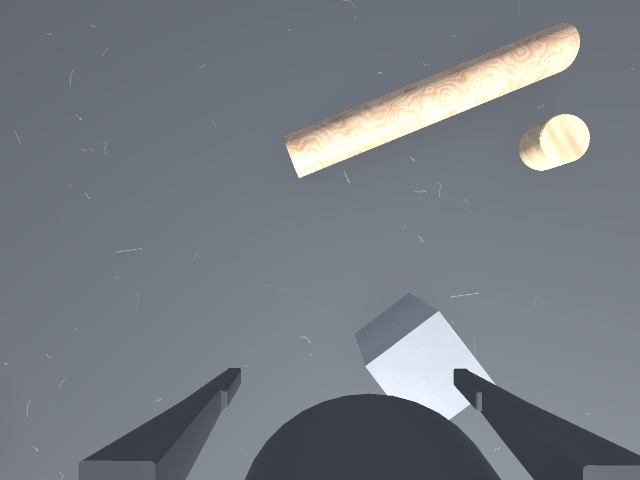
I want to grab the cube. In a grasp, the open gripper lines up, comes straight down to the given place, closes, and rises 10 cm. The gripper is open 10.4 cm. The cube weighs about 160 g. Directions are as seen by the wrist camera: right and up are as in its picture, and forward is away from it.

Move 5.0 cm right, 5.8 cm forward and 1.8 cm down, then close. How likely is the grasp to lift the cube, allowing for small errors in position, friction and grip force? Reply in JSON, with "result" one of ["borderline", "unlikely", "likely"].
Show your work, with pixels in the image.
Open fingertips: [334, 359] and [481, 359]
Their height above the table: 2.9 cm
Way in: clear.
The fingers overlap it by 2.8 cm from their tips.
Width at the pads: 7.4 cm
Once gripped, the pads press on it about 20° from head-on.
Weight: about 160 g
Center of mass: [414, 355], 0.3 cm horizontally from the middle of where it's gripped
The pads can hold that.
Answer: {"result": "likely"}

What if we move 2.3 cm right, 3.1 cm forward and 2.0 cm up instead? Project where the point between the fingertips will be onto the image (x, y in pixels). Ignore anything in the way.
[378, 317]

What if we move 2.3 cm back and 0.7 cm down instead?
[352, 424]

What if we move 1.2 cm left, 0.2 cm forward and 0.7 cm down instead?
[322, 388]

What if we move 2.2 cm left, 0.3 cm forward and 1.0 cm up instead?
[302, 352]

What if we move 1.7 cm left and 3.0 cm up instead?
[311, 314]

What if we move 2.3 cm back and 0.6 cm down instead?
[352, 422]

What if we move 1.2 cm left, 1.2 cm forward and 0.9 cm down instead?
[322, 381]

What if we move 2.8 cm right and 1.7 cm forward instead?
[394, 360]
